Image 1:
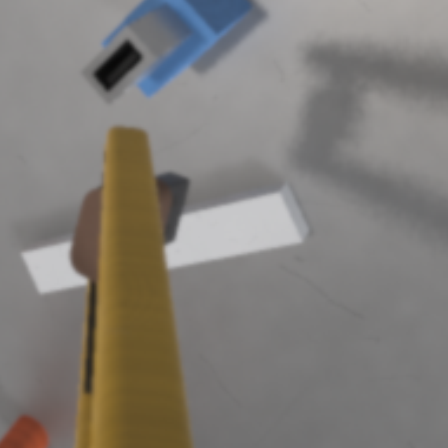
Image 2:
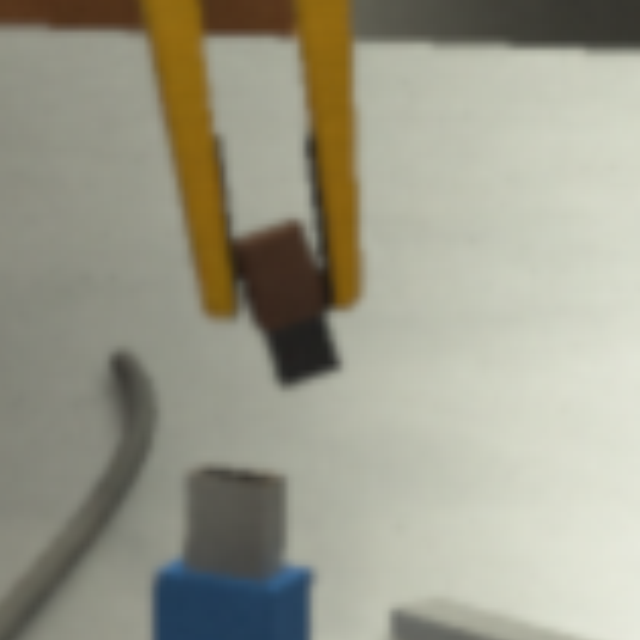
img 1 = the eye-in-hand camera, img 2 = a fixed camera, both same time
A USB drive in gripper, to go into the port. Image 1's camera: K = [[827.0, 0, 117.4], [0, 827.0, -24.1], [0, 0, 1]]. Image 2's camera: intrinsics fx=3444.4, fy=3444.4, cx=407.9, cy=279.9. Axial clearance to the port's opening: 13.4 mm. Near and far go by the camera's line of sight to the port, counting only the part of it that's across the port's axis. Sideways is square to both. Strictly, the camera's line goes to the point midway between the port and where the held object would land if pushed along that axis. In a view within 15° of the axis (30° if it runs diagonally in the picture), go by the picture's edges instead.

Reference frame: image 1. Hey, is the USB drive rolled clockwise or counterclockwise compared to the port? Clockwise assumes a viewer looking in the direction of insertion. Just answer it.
Counterclockwise
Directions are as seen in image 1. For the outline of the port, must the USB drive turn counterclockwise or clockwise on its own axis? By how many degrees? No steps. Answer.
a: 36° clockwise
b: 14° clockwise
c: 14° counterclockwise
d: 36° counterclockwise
a
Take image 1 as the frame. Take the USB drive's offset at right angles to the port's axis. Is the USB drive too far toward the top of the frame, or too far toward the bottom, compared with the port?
Too far toward the bottom
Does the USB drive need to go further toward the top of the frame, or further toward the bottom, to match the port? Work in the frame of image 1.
Further toward the top
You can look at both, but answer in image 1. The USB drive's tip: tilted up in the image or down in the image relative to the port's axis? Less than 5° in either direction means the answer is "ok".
Down
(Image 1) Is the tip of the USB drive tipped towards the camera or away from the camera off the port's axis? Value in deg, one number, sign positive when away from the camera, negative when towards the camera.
15
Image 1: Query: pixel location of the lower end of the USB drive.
(172, 206)
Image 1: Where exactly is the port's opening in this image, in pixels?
(117, 66)
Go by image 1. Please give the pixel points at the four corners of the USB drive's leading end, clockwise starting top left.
(169, 170), (191, 179), (175, 241), (153, 232)
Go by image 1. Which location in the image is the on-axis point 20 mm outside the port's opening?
(64, 101)
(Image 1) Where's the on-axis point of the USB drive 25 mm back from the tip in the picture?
(110, 230)
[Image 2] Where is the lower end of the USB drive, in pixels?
(310, 376)
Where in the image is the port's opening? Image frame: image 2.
(236, 475)
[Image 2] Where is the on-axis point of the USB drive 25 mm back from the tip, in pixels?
(272, 253)
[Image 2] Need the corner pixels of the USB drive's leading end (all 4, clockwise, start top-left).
(277, 384), (337, 363), (342, 368), (282, 390)
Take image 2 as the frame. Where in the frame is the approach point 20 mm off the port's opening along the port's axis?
(240, 367)
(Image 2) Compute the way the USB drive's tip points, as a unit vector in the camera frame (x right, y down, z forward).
[0.27, 0.92, 0.28]
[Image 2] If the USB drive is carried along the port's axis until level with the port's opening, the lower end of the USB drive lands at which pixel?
(307, 446)
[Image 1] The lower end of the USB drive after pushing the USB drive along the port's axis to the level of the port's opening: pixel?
(201, 174)
